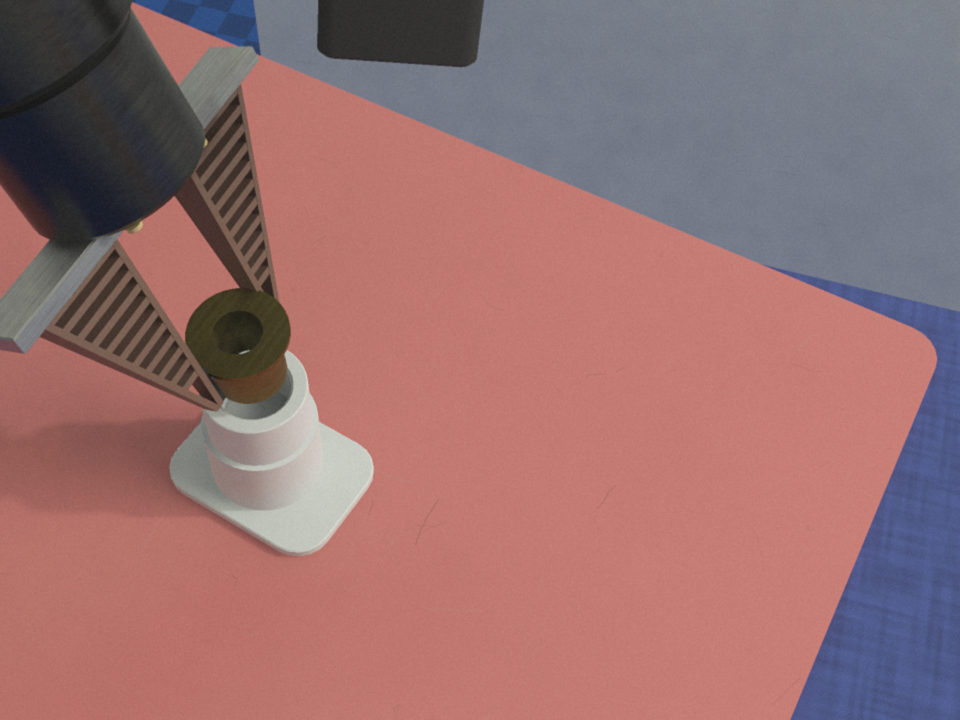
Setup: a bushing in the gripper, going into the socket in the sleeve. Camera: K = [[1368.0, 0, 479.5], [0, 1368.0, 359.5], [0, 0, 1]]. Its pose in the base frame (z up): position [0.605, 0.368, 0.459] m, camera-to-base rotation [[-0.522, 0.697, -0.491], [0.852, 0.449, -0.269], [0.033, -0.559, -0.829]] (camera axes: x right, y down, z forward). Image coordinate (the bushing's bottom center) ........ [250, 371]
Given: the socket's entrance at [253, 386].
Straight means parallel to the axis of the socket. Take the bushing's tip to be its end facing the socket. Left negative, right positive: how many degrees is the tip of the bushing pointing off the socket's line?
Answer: 4°
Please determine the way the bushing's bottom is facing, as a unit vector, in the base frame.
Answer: [-0.09, 0.00, -1.00]
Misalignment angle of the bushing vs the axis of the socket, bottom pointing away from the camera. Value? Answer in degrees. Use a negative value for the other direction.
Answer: 4
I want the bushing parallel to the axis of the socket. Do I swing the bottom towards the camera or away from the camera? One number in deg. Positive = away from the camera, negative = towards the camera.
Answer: -4
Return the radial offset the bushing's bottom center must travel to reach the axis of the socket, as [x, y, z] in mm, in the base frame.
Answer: [0.0, 0.0, 0.0]
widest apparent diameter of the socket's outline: 75 px
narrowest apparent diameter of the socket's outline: 61 px
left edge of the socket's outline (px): [216, 393]
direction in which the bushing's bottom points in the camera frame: [0.01, 0.49, 0.87]
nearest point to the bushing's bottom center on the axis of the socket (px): [250, 371]
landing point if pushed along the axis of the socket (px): [253, 386]
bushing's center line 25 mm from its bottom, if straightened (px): [242, 327]
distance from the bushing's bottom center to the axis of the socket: 0 mm
